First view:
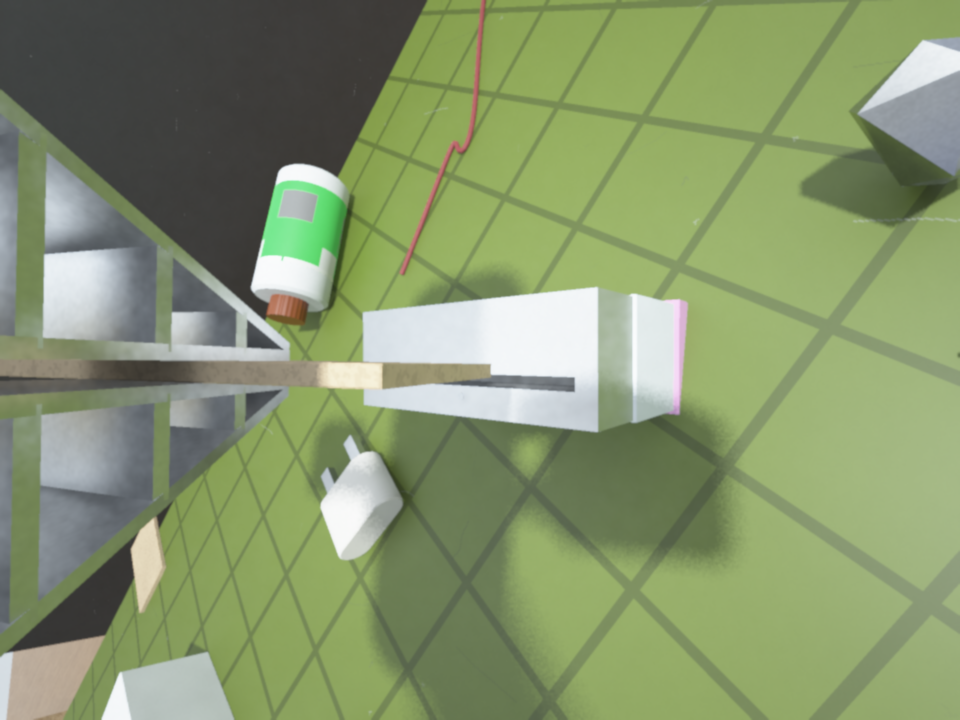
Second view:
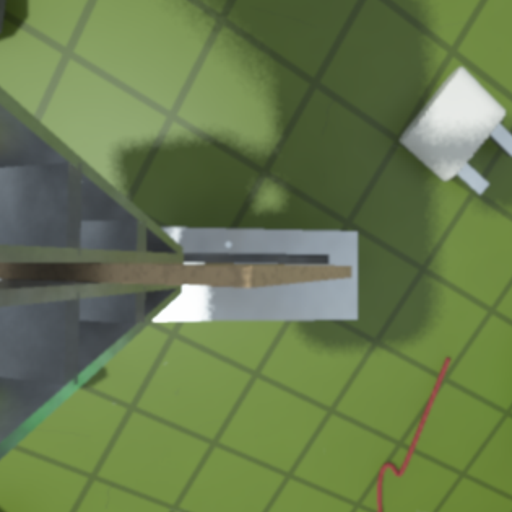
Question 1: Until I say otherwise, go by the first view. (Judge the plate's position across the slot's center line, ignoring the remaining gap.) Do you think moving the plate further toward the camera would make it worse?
No
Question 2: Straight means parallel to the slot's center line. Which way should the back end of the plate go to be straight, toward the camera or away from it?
Away from the camera, by 23°.
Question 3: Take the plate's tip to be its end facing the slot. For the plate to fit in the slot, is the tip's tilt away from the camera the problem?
Yes
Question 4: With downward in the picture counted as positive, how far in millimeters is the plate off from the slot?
-4.3 mm
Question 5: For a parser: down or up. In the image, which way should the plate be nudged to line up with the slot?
down
